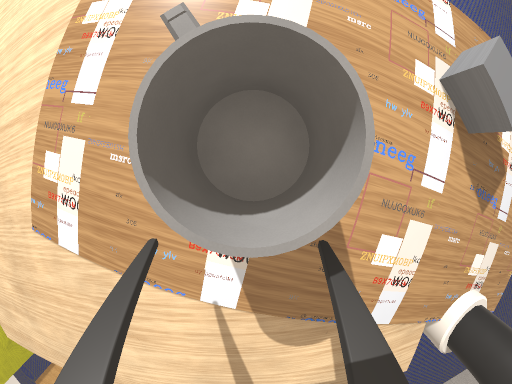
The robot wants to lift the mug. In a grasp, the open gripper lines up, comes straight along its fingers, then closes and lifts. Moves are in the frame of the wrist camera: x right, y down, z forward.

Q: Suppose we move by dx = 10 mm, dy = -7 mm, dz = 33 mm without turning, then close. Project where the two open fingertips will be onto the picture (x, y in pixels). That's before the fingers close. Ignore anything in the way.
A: (190, 221) and (319, 221)

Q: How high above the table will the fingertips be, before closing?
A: 12 mm

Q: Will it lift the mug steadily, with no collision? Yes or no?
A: No

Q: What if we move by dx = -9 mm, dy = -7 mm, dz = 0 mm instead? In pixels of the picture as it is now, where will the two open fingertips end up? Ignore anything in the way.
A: (143, 228) and (302, 230)

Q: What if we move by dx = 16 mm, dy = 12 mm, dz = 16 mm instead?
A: (194, 256) and (336, 255)
